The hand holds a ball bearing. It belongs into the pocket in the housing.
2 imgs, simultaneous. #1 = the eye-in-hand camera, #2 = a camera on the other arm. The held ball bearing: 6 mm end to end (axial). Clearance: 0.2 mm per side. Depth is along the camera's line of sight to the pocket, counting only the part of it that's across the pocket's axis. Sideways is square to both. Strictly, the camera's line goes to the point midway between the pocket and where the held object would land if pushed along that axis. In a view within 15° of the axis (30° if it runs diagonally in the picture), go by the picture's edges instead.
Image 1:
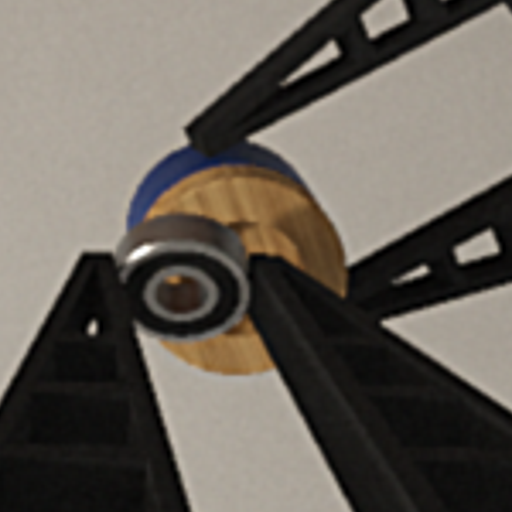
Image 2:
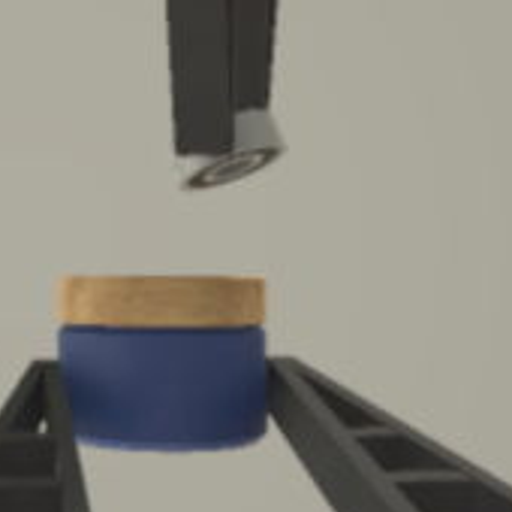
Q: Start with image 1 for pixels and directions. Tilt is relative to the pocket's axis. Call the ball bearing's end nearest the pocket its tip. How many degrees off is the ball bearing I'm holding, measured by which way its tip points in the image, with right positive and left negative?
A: 11°
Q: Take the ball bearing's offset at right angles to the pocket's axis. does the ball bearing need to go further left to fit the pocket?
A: no
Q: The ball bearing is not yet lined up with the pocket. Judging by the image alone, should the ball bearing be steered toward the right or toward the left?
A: Toward the right
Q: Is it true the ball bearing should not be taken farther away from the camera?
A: No
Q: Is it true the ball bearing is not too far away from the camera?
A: Yes
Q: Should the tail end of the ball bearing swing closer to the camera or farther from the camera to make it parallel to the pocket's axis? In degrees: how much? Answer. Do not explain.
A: 19° closer
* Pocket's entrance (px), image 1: (241, 279)
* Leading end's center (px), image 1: (180, 264)
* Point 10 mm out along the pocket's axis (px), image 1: (252, 305)
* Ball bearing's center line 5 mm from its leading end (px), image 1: (181, 290)
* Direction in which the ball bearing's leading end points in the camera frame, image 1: [0.08, -0.58, 0.81]
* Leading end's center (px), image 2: (233, 168)
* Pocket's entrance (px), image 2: (160, 276)
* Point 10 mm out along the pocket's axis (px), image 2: (160, 210)
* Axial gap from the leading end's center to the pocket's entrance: 17.0 mm
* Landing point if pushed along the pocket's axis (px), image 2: (233, 277)
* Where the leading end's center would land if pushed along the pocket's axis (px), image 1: (168, 223)
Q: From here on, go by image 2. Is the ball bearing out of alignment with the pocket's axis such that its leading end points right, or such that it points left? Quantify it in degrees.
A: 19° right
